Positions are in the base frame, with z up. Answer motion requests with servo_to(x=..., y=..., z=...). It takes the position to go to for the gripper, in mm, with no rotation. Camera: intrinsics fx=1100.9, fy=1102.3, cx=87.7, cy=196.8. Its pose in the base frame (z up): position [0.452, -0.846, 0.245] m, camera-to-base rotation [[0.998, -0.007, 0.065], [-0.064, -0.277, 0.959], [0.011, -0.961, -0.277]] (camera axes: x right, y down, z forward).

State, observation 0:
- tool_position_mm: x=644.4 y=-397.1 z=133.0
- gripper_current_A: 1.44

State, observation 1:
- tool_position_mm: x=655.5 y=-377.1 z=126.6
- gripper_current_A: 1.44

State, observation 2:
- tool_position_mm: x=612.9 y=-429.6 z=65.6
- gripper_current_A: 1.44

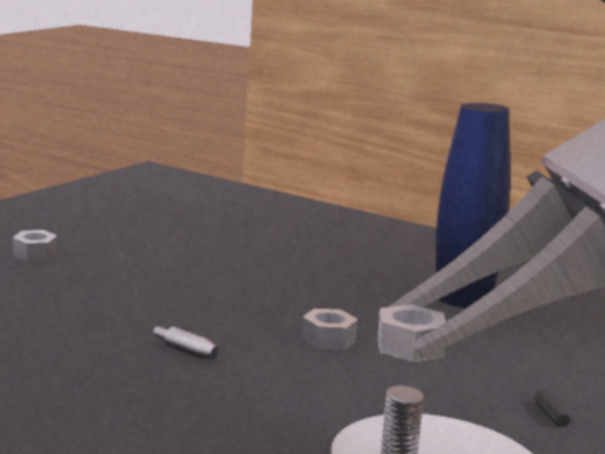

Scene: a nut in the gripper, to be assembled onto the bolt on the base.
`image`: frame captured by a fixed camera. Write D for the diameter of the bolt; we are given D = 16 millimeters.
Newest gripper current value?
1.44 A
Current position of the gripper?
x=612.9 y=-429.6 z=65.6
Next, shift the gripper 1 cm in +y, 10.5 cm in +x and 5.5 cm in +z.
servo_to(x=717.9, y=-419.6, z=120.6)
